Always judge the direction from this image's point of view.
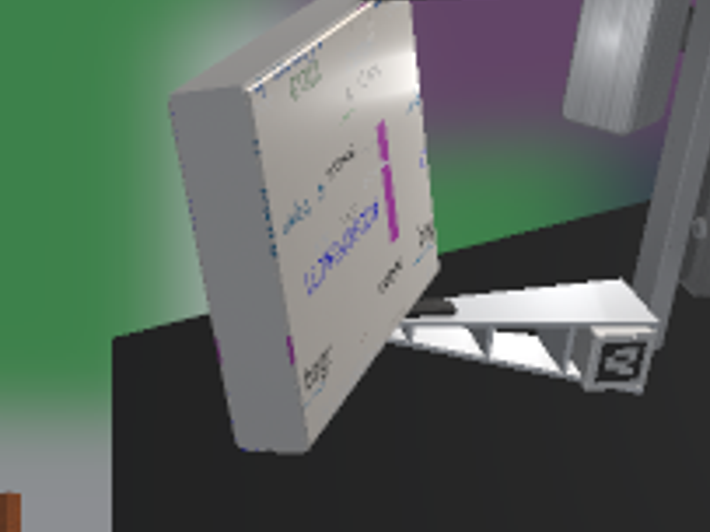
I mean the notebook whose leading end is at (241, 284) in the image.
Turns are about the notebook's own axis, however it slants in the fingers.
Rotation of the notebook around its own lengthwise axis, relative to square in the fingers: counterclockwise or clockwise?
Counterclockwise
